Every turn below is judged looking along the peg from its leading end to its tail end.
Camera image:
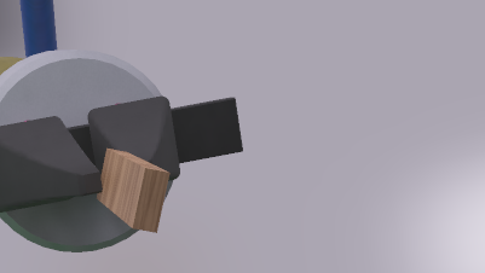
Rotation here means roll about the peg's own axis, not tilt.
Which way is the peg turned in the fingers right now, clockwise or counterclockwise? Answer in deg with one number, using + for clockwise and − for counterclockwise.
21

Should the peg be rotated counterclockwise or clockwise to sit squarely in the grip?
Counterclockwise
